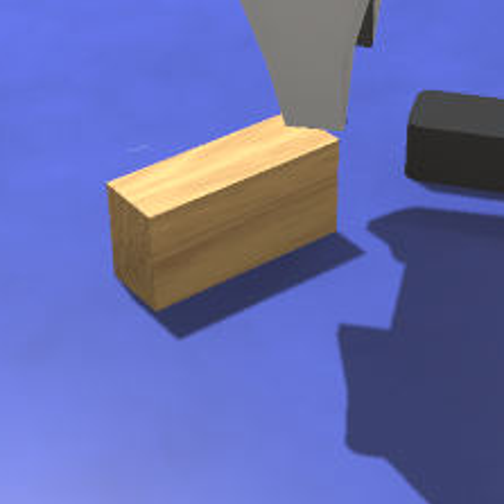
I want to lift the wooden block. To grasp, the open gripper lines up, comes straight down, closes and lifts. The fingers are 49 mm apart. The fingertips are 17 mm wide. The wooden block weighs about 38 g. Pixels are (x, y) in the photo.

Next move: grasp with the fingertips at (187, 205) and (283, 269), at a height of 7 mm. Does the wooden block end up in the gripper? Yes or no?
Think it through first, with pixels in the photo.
Way in: clear.
The fingers overlap it by 28 mm from their tips.
Width at the pads: 24 mm
Once gripped, the pads press on it head-on.
Weight: about 38 g
Center of mass: (226, 207), 1 mm horizontally from the middle of where it's gripped
The pads can hold that.
Answer: Yes
